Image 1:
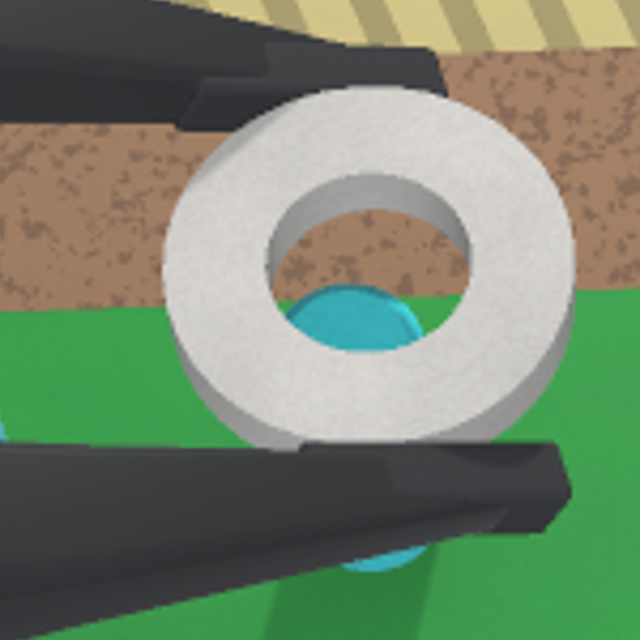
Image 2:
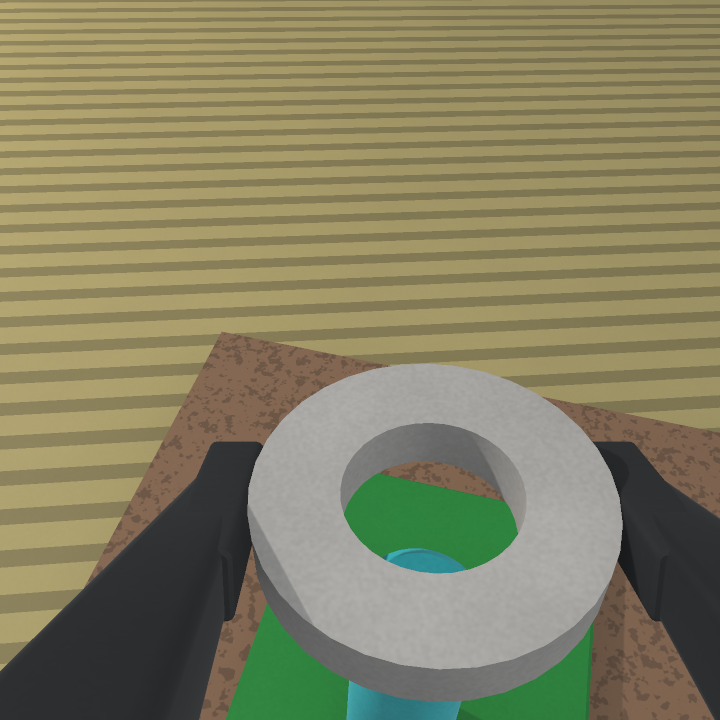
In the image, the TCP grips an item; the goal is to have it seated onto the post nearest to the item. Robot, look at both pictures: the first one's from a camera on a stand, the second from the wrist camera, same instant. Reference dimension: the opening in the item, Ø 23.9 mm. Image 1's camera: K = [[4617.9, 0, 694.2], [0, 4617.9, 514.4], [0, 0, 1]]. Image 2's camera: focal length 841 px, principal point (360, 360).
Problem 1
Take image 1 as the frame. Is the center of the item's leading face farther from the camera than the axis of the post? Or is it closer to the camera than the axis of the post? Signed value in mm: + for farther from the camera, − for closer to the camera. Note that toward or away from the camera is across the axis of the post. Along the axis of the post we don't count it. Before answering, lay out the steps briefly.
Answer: Image 1: leading end at (372, 297), post at (346, 345)
Image 2: leading end at (429, 530), post at (421, 598)
Let g be the gap along the axis, d the offset away from image 1's camera, and s the offset to the right in image 1
s ≈ 4.0 mm
In image 1 it looks 5.1 mm out along the axis: 0.45 g + 0.89 d - 0.01 s = 5.1
In image 2 it looks 8.9 mm out along the axis: 0.5 g - 0.08 d + 0.86 s = 8.9
Solving: g = 11.0 mm, d = 0.2 mm
Answer: 0.2

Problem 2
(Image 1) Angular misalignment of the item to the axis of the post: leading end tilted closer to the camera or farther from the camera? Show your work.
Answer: If it were straight, the item would be seen about 27° from end-on
It's seen about 29° from end-on
Its top leans 29 - 27 = 2° farther from the camera, so its leading end points closer to the camera
Answer: Closer

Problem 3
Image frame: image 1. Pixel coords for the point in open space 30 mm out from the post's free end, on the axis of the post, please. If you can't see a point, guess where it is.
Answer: (326, 229)

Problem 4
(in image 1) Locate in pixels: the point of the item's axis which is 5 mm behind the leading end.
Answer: (370, 276)

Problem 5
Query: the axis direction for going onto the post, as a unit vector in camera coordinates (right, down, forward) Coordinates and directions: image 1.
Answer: [0.00, 0.41, 0.91]

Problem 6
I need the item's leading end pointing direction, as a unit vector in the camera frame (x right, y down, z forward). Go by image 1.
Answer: [-0.01, 0.45, 0.89]

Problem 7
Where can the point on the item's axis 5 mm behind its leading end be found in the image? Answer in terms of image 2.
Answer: (431, 508)

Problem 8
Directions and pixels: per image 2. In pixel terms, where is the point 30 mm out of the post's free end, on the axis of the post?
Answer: (444, 468)

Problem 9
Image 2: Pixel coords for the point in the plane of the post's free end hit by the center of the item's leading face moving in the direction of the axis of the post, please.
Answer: (421, 573)

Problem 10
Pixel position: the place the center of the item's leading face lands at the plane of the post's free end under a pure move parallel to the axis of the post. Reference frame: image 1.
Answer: (379, 339)
